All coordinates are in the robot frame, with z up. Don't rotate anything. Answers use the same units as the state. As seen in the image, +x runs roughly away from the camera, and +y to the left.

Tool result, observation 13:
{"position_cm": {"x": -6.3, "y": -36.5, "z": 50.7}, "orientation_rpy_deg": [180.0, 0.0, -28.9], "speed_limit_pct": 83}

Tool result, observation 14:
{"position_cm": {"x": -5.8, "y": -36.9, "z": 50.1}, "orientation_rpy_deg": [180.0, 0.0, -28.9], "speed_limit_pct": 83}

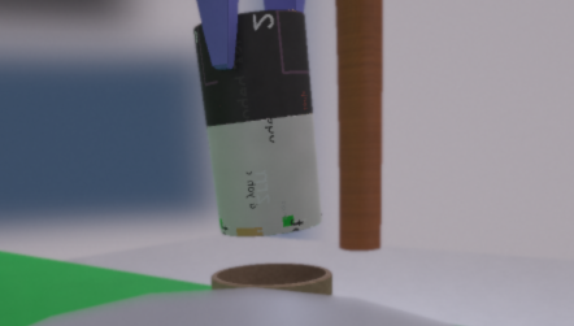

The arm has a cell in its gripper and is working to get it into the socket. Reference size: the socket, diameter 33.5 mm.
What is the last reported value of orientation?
[180.0, 0.0, -28.9]
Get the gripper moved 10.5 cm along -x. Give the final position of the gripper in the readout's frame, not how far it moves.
{"x": -16.3, "y": -36.9, "z": 50.1}
